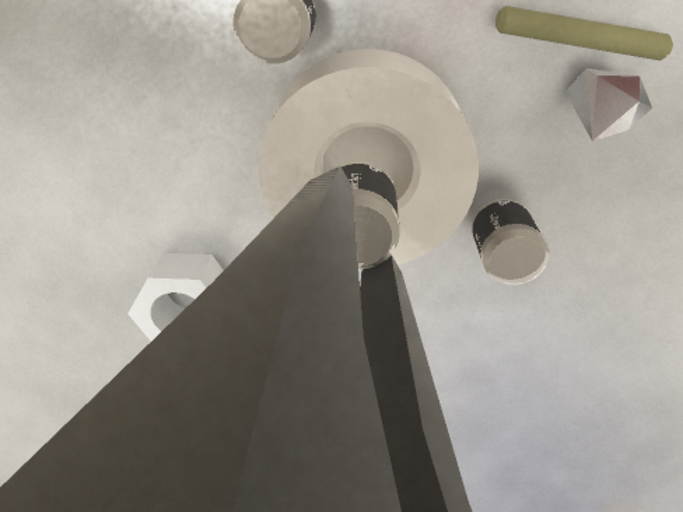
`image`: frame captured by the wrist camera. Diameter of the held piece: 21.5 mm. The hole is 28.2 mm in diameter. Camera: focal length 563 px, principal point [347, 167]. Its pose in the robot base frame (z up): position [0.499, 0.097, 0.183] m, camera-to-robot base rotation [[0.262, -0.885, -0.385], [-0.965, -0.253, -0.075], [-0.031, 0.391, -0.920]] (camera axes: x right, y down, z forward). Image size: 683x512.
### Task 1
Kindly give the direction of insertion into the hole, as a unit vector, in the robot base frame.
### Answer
[0.00, 0.00, -1.00]

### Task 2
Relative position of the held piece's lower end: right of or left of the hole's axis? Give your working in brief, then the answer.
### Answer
Leading end at [358, 192], hole at [367, 172]
Gap along the axis ≈ 9.9 mm
Pushed straight in, it lands at [358, 178]
Its miss has a component of 8.2 px left
Scale that way ≈ 3.29 px/mm
Offset = 8.2 / 3.29 = 2.5 mm
So: Left

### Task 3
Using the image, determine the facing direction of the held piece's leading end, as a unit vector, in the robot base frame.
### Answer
[0.00, -0.01, -1.00]

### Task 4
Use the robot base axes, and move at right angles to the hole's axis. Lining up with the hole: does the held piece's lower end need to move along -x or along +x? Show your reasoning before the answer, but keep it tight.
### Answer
Move right ≈ 2.5 mm, along [0.26, -0.97, 0.00]
Move farther from the camera ≈ -2.1 mm, along [-0.97, -0.26, 0.00]
x: 2.5 × 0.26 + -2.1 × -0.97 = 2.7 mm
So: +x

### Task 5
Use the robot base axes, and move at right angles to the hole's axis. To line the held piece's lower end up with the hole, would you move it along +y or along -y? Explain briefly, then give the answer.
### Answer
Move right ≈ 2.5 mm, along [0.26, -0.97, 0.00]
Move farther from the camera ≈ -2.1 mm, along [-0.97, -0.26, 0.00]
y: 2.5 × -0.97 + -2.1 × -0.26 = -1.9 mm
So: -y

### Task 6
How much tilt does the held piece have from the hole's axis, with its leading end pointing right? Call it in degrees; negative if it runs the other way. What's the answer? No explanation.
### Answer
0

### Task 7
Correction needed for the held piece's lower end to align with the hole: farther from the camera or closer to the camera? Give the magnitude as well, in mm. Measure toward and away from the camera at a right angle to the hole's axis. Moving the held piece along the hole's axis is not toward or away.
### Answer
Closer, 2.1 mm

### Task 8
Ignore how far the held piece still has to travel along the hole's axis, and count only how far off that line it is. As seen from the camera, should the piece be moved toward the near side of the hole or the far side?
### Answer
near

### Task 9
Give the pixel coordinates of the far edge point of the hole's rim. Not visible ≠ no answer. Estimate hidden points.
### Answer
[366, 213]

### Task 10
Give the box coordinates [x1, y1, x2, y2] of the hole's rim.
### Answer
[321, 128, 413, 213]

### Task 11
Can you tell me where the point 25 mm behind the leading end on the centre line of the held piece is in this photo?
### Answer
[356, 236]

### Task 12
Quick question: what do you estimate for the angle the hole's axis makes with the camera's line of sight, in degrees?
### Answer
24°

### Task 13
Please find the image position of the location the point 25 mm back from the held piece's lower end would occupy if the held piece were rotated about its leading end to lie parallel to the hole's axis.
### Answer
[357, 236]
